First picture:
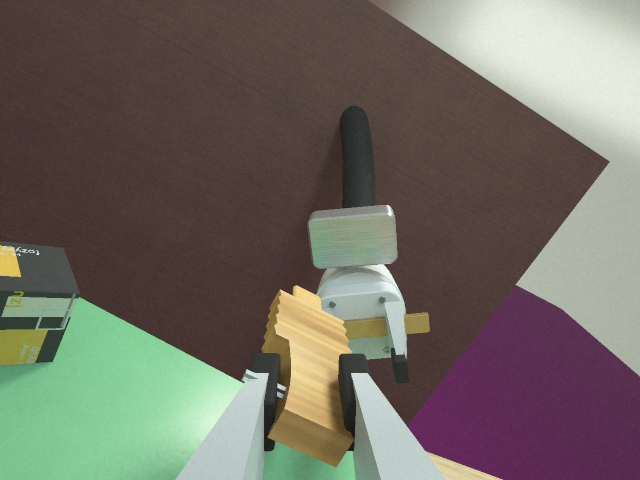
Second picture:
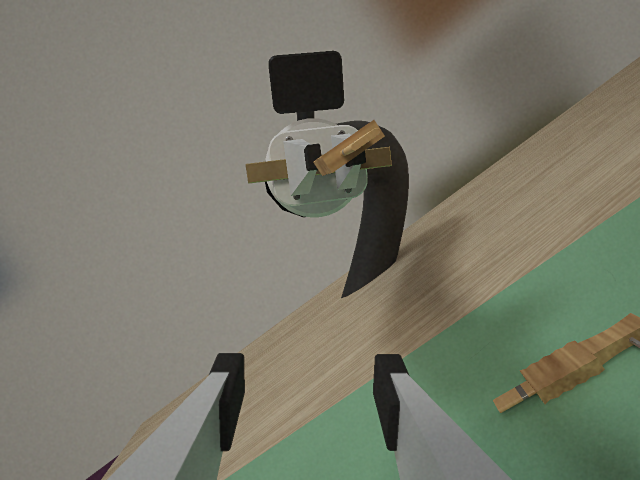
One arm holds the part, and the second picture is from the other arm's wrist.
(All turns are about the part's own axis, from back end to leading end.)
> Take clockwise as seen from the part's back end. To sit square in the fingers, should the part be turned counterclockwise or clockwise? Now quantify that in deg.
counterclockwise, 27°
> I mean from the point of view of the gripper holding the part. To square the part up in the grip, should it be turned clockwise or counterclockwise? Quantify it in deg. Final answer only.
counterclockwise, 27°
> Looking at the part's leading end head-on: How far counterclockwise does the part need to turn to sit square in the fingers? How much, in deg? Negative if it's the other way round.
-27
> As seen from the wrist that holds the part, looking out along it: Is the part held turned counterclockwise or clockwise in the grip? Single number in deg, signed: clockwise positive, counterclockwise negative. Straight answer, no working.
27
